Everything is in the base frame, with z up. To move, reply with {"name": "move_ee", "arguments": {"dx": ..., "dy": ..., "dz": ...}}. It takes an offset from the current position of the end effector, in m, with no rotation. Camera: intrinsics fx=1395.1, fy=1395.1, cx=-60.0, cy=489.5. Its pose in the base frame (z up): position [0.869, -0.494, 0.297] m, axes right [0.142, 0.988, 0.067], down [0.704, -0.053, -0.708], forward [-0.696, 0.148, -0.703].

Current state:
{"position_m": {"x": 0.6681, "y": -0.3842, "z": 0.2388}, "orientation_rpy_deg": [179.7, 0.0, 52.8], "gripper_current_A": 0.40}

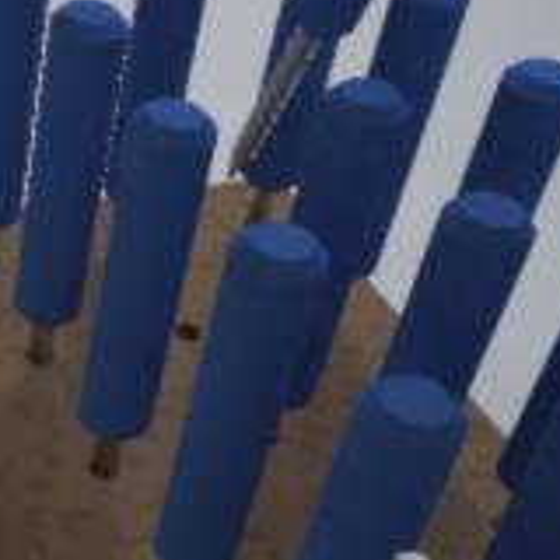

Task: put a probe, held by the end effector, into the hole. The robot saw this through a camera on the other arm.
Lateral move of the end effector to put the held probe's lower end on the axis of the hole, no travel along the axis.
{"name": "move_ee", "arguments": {"dx": 0.0102, "dy": -0.0050, "dz": 0.0000}}
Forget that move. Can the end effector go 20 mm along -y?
{"name": "move_ee", "arguments": {"dx": 0.0000, "dy": -0.0200, "dz": 0.0000}}
